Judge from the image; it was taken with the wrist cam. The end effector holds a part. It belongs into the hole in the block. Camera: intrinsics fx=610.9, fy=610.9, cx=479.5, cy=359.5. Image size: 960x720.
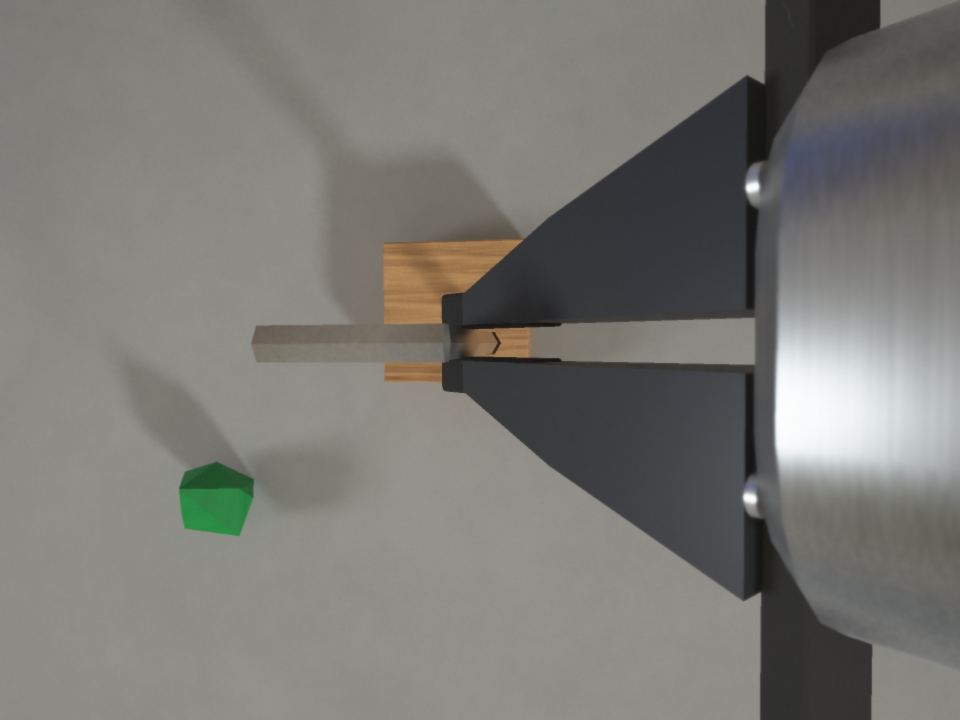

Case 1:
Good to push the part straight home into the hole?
Yes. It's lined up and straight, so guide it straight in.
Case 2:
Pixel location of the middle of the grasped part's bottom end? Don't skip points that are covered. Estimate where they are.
(485, 342)
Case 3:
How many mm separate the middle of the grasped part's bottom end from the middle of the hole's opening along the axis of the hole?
Unclear when looking along the axis: about 0 to 13 mm. A look from the side would help.
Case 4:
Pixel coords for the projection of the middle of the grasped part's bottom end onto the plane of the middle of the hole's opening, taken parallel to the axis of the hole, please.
(488, 342)
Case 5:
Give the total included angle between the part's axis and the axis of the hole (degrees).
0
